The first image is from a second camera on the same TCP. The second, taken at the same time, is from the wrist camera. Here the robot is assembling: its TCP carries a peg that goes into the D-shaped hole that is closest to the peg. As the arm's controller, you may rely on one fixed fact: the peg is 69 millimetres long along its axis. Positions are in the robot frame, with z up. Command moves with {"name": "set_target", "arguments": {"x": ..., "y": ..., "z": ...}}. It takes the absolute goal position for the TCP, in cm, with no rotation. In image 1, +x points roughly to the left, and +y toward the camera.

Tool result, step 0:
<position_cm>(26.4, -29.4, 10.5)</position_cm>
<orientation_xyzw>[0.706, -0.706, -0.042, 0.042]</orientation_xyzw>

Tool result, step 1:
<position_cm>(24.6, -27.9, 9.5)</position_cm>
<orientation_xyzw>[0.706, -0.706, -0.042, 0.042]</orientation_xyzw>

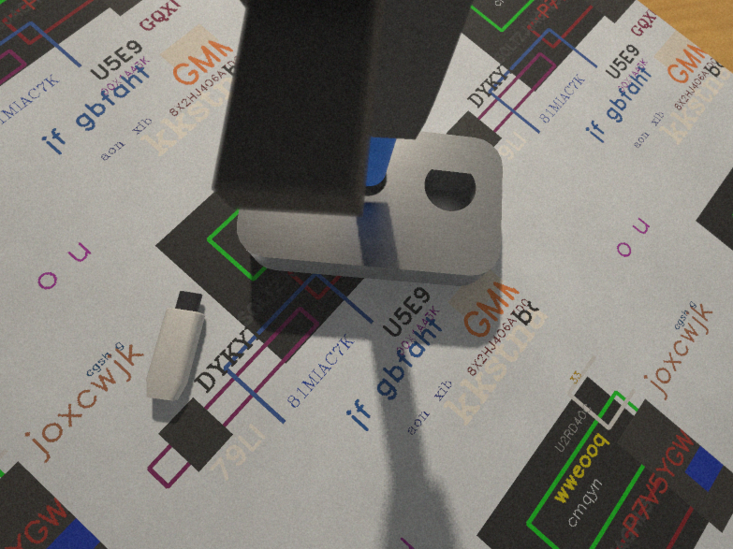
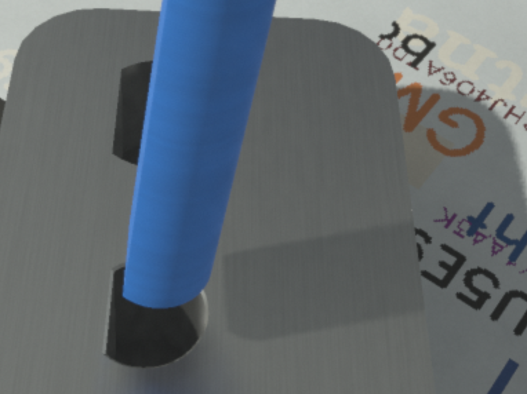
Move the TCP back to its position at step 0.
{"name": "set_target", "arguments": {"x": 26.4, "y": -29.4, "z": 10.5}}
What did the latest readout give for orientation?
[0.706, -0.706, -0.042, 0.042]
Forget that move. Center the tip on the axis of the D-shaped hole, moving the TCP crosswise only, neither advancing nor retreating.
{"name": "set_target", "arguments": {"x": 24.6, "y": -28.0, "z": 9.5}}
